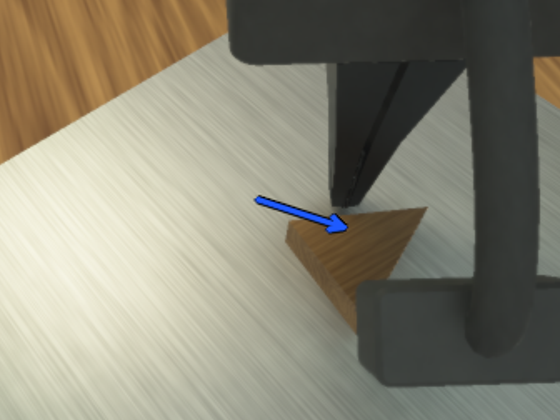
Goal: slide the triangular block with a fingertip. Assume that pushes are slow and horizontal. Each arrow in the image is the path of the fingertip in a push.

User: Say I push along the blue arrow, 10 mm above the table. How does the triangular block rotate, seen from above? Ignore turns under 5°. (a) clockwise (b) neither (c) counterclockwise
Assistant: b
